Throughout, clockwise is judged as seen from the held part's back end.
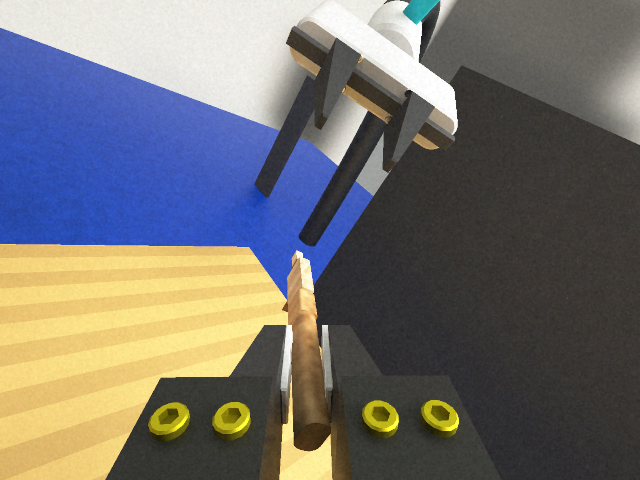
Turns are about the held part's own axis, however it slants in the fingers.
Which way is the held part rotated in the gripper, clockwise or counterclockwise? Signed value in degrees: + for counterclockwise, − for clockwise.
-27.8

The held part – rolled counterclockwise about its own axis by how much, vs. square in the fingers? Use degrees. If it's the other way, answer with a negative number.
-27.8
